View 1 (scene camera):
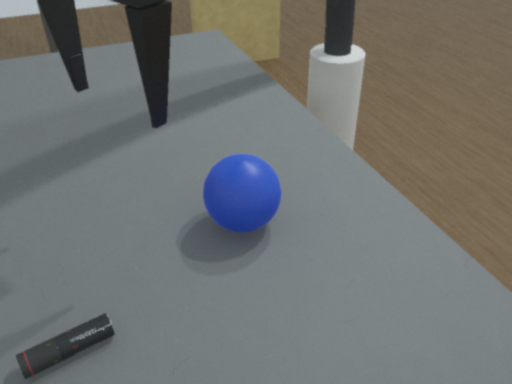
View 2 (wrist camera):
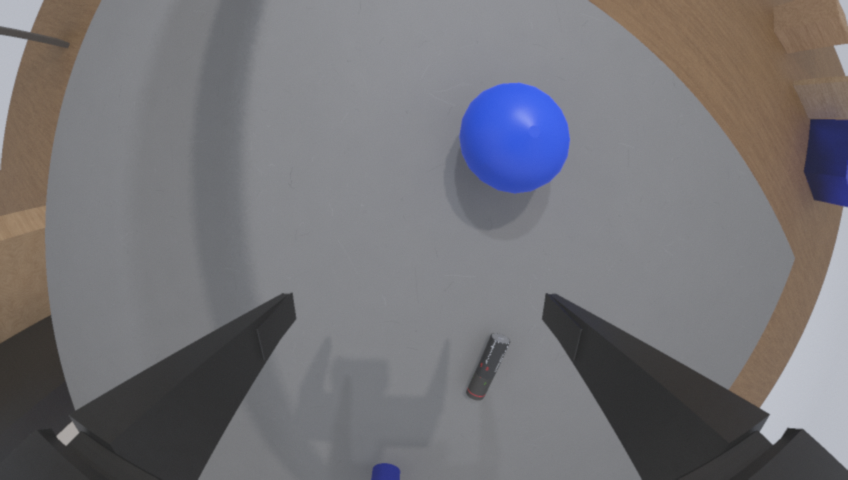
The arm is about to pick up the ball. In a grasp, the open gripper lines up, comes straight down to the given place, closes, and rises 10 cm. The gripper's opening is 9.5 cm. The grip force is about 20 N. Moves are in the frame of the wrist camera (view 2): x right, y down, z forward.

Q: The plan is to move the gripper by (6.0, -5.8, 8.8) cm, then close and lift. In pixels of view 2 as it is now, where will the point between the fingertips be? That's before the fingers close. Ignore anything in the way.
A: (512, 190)

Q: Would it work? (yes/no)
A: no

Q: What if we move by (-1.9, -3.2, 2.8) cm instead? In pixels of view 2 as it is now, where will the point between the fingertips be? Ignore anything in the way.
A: (377, 225)

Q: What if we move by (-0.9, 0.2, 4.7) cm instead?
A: (403, 292)

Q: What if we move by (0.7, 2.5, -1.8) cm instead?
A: (441, 395)

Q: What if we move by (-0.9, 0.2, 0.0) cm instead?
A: (393, 313)
